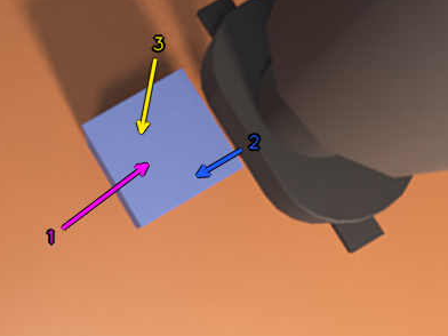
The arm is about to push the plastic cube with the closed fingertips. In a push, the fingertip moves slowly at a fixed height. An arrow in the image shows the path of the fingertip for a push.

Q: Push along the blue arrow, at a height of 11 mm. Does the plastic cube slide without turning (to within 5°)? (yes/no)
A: no

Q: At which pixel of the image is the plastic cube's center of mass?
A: (157, 155)

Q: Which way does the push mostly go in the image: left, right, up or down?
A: left
